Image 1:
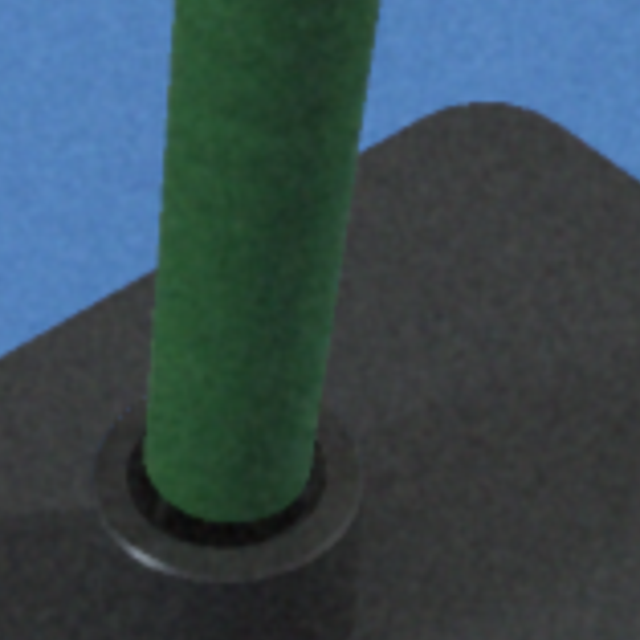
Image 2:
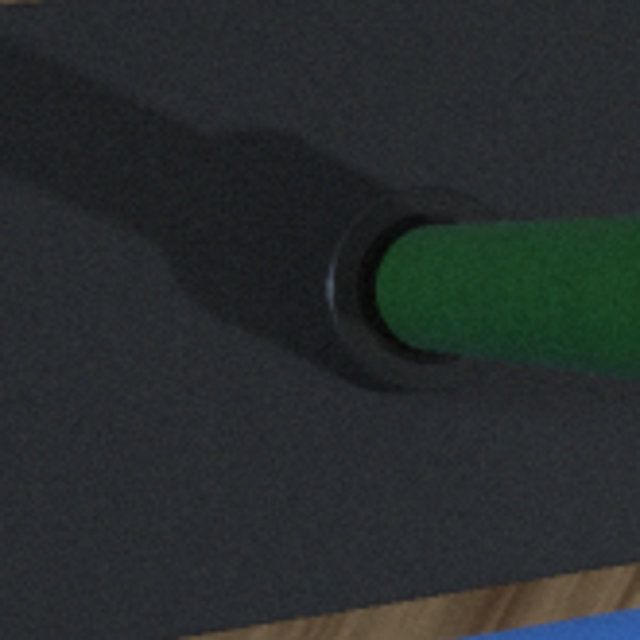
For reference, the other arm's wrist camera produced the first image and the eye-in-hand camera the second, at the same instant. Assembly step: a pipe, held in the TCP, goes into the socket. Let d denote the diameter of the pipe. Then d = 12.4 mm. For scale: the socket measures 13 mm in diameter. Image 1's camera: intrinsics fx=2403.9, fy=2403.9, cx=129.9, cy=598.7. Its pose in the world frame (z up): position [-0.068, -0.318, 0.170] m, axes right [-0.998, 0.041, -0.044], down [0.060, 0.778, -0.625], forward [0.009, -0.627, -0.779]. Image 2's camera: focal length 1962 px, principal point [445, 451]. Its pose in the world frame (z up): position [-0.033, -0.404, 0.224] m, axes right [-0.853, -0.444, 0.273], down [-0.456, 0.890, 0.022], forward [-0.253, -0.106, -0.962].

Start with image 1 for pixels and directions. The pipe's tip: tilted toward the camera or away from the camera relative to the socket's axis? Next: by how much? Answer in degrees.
away, 2°
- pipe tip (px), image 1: [227, 457]
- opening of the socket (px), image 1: [226, 472]
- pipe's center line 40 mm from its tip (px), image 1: [273, 36]
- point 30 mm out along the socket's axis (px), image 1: [220, 166]
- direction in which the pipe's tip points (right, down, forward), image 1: [-0.04, 0.60, 0.80]
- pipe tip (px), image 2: [436, 288]
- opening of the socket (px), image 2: [430, 289]
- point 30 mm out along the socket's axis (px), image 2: [524, 269]
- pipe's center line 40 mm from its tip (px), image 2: [596, 295]
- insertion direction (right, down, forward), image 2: [-0.27, -0.02, 0.96]
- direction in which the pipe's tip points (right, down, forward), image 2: [-0.32, -0.09, 0.94]
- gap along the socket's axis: 1.7 mm
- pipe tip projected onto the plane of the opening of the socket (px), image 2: [431, 289]
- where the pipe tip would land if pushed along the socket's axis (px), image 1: [228, 472]
